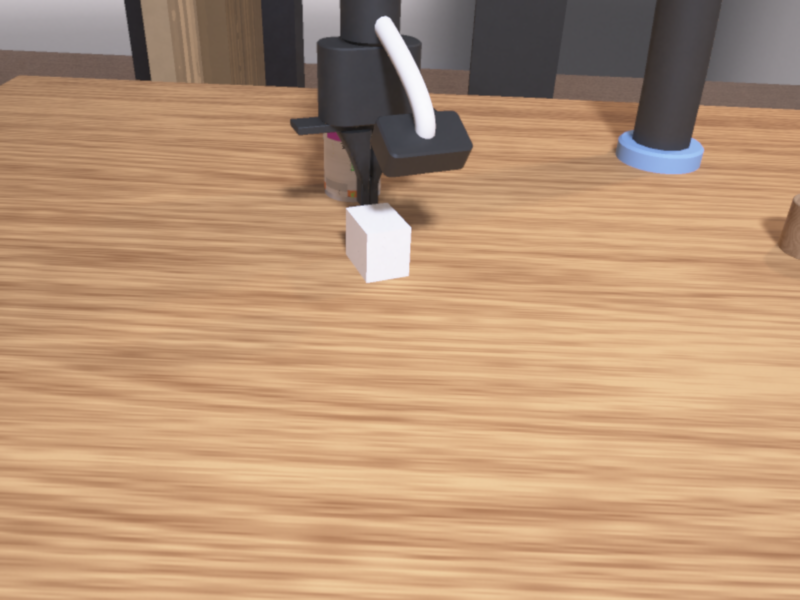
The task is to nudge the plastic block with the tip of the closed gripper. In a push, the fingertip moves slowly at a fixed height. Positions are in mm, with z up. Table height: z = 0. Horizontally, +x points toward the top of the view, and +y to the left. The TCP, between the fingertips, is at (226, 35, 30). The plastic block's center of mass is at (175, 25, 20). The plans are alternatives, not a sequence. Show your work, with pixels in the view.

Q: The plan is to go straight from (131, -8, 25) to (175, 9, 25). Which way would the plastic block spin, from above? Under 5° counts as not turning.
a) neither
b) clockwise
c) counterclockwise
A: Center of mass: (377, 241)
Path: (422, 264) to (397, 236)
Looking along the push, its line passes 14 mm right of the center of mass.
Pushing on the right turns it counterclockwise.
Answer: c

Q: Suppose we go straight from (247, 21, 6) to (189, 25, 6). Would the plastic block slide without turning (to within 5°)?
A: Center of mass: (377, 241)
Path: (383, 219) to (377, 250)
The line of the push goes through the center of mass.
That leaves almost no lever to turn it.
Answer: Yes

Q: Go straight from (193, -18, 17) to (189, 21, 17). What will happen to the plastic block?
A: Center of mass: (377, 241)
Path: (431, 237) to (383, 237)
Looking along the push, its line passes 14 mm right of the center of mass.
Pushing on the right turns it counterclockwise.
Answer: It slides, and turns counterclockwise by about 15° (seen from above).

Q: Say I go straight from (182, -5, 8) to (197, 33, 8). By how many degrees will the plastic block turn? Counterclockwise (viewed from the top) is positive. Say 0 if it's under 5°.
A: Center of mass: (377, 241)
Path: (415, 252) to (367, 242)
Looking along the push, its line passes 18 mm right of the center of mass.
Pushing on the right turns it counterclockwise.
Answer: 28

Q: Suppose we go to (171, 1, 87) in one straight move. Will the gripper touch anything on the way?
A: Path of the gripper's tip: (367, 202) to (411, 162)
Height above the table: 30 mm to 87 mm
Nothing is in the way.
Answer: No.

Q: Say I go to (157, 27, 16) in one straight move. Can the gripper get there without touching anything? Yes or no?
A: Path of the gripper's tip: (367, 202) to (373, 257)
Height above the table: 30 mm to 16 mm
After 21 mm, a finger hits the plastic block at (380, 204).
Answer: No
